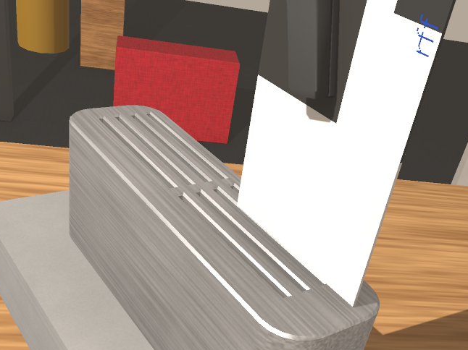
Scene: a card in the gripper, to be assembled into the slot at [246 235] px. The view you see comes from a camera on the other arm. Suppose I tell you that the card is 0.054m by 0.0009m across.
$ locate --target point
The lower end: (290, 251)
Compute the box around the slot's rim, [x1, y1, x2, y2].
[197, 191, 305, 288]
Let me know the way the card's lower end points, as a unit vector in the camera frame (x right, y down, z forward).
[-0.15, 0.80, 0.58]
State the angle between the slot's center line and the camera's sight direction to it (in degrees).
58°
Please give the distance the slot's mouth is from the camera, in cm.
18.1 cm
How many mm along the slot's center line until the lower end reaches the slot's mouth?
0.2 mm
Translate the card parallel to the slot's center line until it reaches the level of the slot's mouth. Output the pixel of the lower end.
(290, 252)
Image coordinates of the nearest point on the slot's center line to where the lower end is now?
(246, 234)
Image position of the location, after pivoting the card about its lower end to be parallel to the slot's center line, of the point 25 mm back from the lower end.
(309, 175)
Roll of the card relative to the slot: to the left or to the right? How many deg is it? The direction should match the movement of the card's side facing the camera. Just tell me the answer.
0°
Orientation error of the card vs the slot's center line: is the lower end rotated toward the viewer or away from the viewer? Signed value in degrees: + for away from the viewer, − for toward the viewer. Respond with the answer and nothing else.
1
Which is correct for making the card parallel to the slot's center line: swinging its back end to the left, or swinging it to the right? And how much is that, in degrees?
right, 1°
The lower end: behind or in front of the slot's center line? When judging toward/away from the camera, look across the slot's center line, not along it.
in front
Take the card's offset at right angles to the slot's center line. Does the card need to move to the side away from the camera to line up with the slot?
Yes
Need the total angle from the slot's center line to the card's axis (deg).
1°
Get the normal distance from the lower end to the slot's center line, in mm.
14.0 mm
